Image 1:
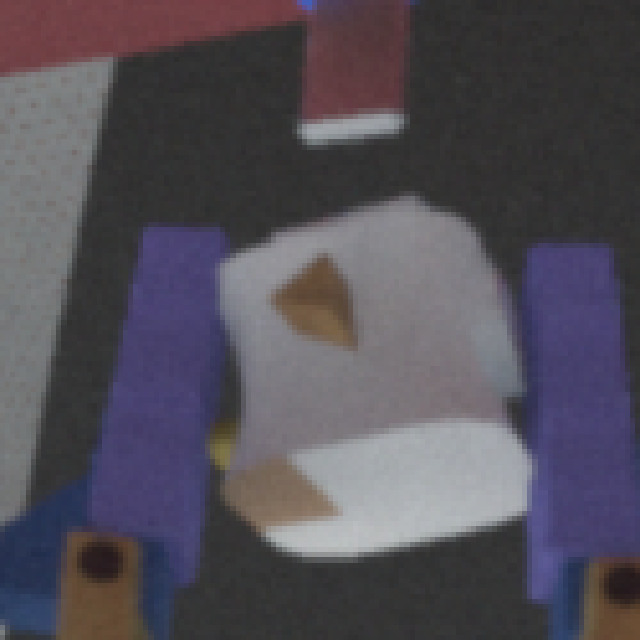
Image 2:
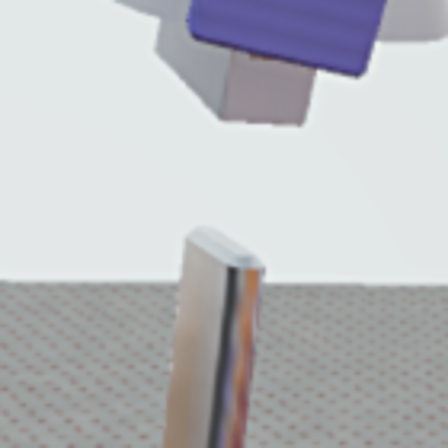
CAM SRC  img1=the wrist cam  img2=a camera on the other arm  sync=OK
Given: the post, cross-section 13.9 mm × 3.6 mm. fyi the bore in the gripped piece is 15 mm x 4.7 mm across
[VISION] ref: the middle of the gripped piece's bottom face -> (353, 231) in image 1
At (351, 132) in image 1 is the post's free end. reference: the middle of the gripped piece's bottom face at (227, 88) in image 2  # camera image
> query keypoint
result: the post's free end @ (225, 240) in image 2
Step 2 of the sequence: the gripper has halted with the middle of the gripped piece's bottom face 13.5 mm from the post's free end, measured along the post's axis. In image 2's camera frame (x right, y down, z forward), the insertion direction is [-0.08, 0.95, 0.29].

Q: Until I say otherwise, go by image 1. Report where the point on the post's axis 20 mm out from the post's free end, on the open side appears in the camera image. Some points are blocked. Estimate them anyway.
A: (343, 271)
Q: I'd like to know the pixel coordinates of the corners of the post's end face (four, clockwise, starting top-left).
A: (305, 134), (395, 122), (399, 130), (309, 142)
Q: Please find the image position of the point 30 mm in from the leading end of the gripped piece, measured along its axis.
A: (383, 456)
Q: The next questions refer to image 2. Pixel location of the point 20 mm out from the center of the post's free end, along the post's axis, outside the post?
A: (251, 14)
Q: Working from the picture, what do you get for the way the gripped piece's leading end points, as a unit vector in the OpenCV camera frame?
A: [-0.14, 0.89, 0.44]
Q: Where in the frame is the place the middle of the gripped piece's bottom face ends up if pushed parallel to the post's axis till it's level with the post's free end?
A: (209, 241)
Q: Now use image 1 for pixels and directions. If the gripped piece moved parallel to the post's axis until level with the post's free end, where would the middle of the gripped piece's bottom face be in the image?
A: (358, 139)
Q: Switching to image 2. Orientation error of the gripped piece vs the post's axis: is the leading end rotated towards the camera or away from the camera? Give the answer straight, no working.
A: Away
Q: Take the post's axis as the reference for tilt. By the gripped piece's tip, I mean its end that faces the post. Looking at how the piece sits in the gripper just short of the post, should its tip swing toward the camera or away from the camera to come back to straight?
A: Its tip should swing 9° toward the camera.
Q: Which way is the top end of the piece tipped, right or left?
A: It's tipped right.
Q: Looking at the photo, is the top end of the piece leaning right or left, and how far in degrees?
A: Right, 5°
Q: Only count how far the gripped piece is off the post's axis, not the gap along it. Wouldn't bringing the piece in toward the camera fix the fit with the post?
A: No
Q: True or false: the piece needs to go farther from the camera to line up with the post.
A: True
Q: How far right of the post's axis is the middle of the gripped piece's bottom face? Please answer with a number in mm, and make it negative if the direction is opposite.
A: -1.4
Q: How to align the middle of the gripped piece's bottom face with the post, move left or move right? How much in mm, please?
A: Right, 1.4 mm
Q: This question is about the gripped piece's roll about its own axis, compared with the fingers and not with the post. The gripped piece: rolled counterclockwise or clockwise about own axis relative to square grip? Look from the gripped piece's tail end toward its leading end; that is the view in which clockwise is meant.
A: Counterclockwise
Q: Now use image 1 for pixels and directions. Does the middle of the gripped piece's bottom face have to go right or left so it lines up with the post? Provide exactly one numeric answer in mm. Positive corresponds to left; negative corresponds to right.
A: 0.9
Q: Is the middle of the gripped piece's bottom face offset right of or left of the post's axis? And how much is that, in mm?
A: Right, 0.9 mm
